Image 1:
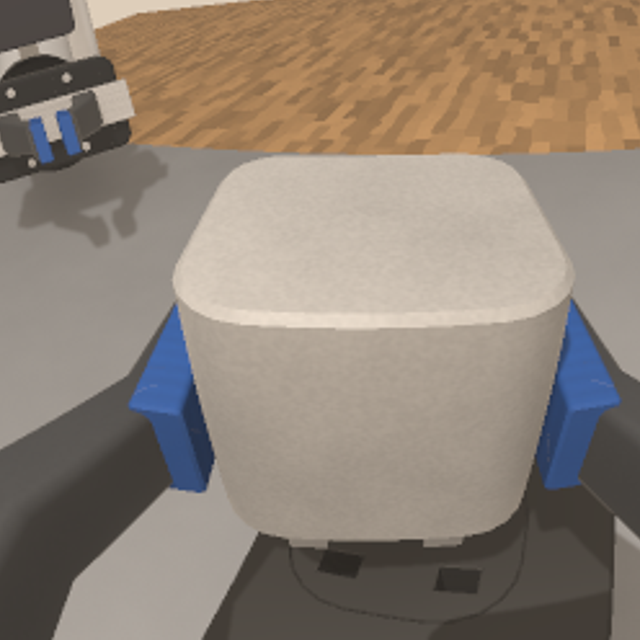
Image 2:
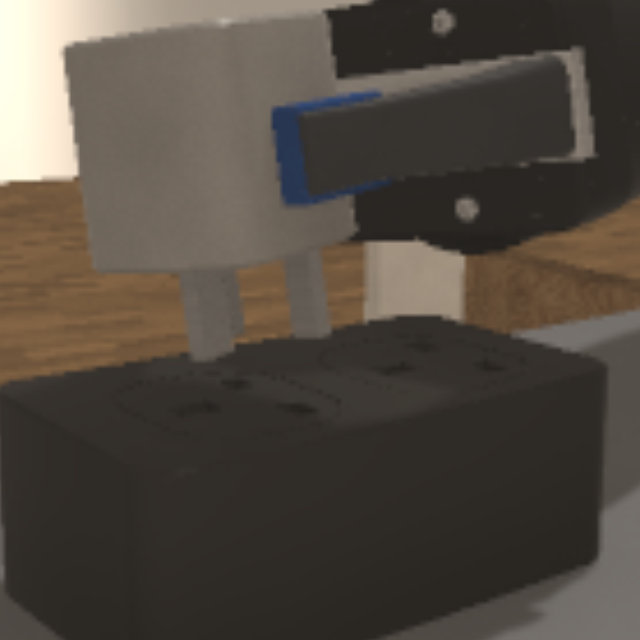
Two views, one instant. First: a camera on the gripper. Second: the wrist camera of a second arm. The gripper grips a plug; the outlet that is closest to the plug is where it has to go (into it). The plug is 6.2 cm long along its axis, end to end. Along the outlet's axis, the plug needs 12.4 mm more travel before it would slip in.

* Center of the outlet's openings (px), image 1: (409, 532)
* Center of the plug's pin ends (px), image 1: (375, 498)
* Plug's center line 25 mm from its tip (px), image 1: (374, 416)
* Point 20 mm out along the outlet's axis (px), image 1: (396, 484)
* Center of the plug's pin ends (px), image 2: (238, 347)
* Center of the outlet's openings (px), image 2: (227, 402)
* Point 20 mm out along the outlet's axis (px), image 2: (226, 304)
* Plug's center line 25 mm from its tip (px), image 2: (220, 220)
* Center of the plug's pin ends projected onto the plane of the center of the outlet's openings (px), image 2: (239, 409)
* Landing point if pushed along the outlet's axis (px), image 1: (385, 527)
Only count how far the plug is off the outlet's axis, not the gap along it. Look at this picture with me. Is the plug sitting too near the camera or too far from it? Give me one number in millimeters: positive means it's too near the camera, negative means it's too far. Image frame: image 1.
-2.7 mm
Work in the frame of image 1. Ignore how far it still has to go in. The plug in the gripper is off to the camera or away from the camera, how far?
Away from the camera, 2.7 mm.
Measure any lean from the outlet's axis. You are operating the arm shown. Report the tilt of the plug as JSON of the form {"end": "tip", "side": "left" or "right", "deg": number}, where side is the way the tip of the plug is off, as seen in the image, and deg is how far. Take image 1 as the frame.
{"end": "tip", "side": "left", "deg": 9}
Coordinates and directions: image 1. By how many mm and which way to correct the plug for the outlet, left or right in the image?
4.1 mm right
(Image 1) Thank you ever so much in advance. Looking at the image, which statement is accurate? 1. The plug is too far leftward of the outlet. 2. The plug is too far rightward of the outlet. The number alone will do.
1
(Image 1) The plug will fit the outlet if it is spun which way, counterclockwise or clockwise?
clockwise
